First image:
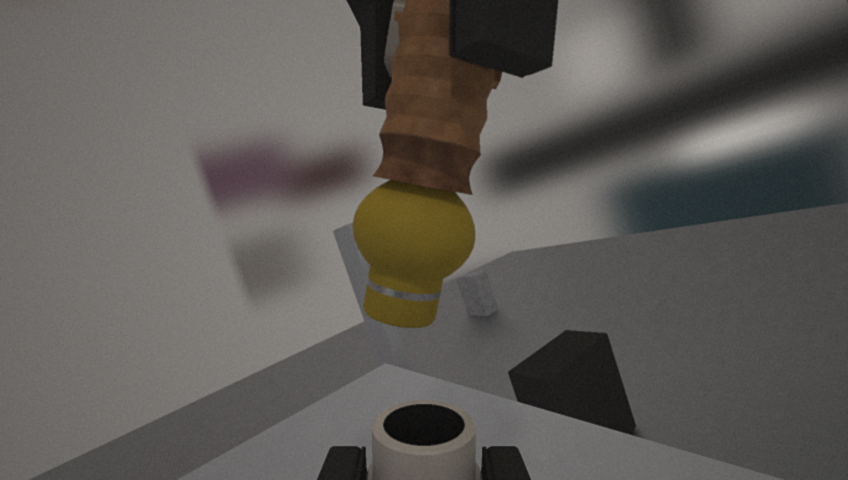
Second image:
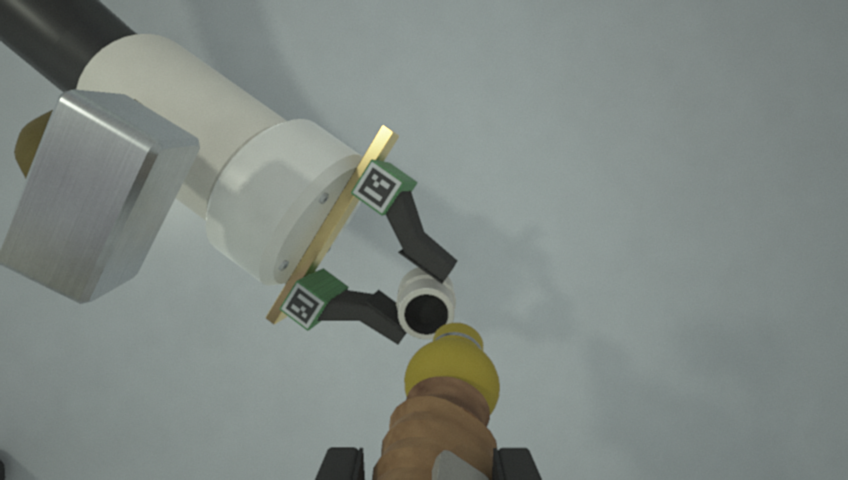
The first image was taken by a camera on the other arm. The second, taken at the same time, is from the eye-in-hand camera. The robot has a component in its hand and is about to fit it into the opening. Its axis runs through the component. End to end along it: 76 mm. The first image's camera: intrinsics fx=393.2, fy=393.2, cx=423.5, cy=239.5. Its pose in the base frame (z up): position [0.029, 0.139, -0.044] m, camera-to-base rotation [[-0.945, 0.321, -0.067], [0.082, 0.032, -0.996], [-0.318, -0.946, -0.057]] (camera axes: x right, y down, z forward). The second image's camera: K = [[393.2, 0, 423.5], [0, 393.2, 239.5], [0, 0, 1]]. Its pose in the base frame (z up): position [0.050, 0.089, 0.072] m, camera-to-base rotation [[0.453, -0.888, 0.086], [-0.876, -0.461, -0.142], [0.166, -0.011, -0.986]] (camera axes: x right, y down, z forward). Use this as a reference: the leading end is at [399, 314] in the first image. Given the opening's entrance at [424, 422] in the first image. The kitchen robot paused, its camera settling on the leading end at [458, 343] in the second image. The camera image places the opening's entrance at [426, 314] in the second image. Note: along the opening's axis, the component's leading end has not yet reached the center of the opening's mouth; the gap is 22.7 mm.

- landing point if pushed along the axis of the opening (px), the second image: [453, 314]
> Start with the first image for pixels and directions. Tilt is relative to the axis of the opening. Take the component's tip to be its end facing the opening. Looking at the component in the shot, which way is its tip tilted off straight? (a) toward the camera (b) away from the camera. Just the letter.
b
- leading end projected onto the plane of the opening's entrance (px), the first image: [399, 403]
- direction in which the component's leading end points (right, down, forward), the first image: [-0.18, 0.97, 0.14]
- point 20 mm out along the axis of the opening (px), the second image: [426, 339]
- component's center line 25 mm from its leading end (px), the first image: [417, 215]
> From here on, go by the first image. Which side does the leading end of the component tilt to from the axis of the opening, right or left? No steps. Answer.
left
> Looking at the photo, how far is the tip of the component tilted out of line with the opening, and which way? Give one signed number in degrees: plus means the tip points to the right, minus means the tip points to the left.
-10°
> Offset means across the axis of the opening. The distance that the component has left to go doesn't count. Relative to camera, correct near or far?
Near
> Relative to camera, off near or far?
Far
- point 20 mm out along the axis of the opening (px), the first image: [424, 336]
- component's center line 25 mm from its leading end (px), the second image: [450, 392]
